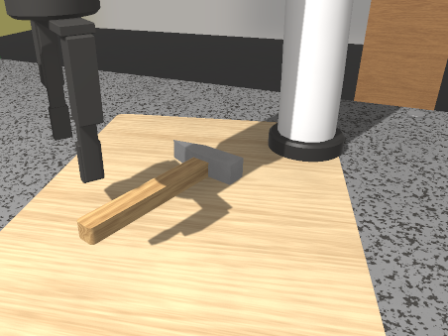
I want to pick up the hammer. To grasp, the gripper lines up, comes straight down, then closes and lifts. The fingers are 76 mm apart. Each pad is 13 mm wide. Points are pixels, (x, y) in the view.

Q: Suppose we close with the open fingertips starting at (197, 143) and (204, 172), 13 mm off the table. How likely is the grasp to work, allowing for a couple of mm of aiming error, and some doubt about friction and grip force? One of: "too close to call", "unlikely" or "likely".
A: too close to call
